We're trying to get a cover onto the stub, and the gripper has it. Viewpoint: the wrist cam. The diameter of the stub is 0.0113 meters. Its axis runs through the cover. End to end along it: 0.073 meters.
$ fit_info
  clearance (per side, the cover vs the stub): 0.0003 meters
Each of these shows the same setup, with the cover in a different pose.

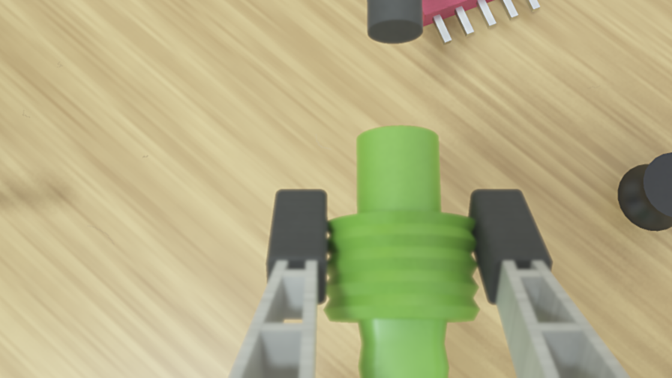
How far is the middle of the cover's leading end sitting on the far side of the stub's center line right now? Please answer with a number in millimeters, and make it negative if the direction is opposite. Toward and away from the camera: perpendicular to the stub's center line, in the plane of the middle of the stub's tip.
0.0

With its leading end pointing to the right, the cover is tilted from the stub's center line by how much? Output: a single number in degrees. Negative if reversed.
0

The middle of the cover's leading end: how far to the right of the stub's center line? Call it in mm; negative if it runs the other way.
0.0

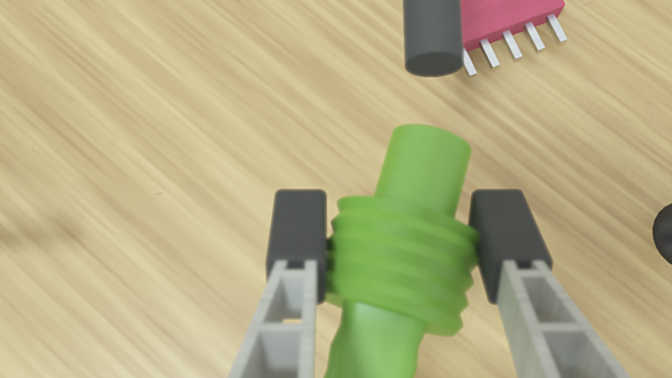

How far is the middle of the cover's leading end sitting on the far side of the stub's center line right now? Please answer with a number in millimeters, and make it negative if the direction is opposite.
+7.1

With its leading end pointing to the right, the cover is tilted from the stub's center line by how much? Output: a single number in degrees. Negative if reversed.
+16

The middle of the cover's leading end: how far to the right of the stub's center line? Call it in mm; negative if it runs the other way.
-1.0

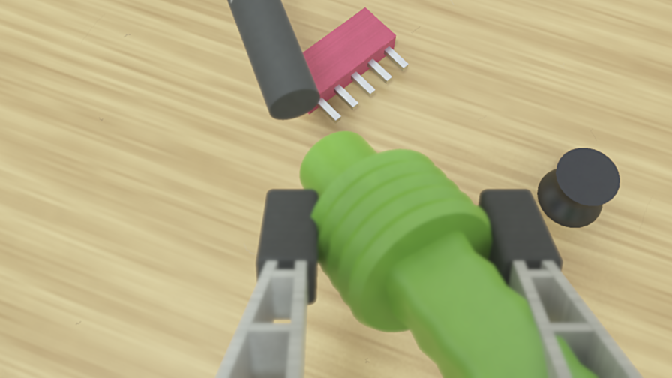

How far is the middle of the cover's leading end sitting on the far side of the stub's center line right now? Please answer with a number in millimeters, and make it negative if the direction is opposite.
+3.3

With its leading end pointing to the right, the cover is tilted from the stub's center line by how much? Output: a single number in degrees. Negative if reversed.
-13

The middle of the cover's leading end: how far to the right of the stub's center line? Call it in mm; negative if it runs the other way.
+3.0

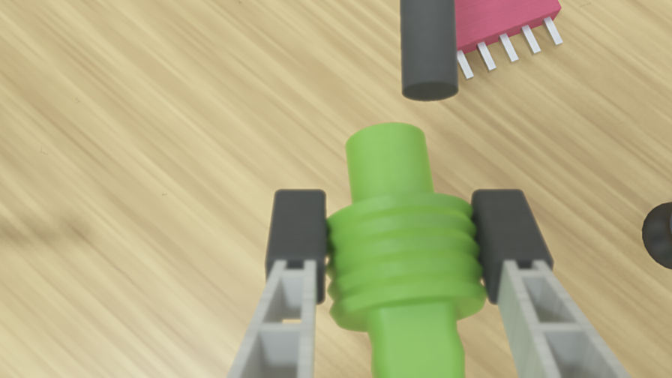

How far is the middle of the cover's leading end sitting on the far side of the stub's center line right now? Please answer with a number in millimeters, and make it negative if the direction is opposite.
+1.1

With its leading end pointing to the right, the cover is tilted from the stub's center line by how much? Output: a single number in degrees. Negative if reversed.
-7

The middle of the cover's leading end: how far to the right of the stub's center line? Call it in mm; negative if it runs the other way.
-9.2

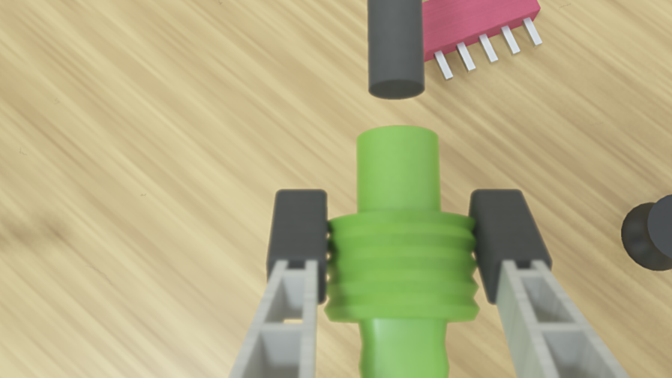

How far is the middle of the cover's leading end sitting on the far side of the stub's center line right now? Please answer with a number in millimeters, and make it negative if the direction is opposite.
-0.2

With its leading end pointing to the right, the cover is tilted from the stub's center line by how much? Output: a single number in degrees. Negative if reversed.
0

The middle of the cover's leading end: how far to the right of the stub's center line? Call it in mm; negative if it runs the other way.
-0.1

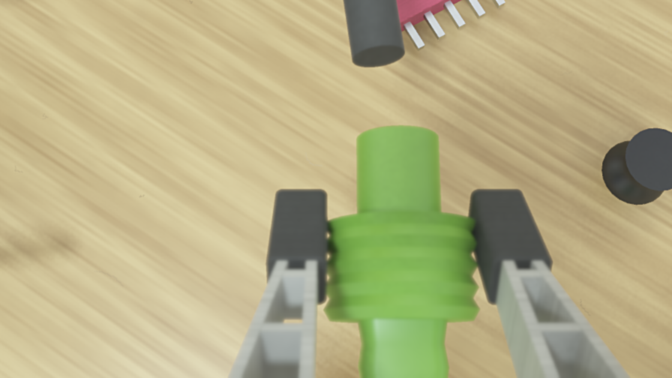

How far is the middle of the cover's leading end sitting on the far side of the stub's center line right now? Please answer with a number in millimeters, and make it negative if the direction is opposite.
-6.5

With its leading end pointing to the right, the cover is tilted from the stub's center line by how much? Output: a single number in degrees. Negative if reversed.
+7

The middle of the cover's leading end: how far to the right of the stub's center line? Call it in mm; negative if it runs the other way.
+1.2

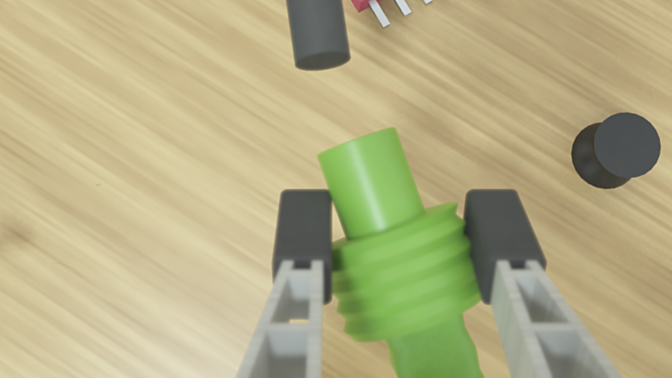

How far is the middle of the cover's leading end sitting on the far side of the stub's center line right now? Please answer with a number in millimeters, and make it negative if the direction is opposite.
-3.5

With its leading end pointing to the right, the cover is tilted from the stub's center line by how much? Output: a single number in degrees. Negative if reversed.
-11

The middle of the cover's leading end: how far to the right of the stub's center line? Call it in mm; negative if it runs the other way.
+4.1

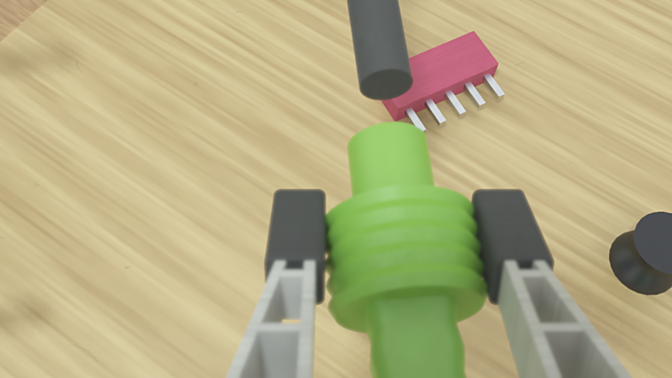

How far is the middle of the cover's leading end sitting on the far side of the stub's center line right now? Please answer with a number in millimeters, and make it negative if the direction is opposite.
+0.6

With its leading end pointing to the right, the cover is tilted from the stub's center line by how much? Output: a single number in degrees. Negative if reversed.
+1

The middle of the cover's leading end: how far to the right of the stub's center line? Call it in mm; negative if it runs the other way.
-1.8
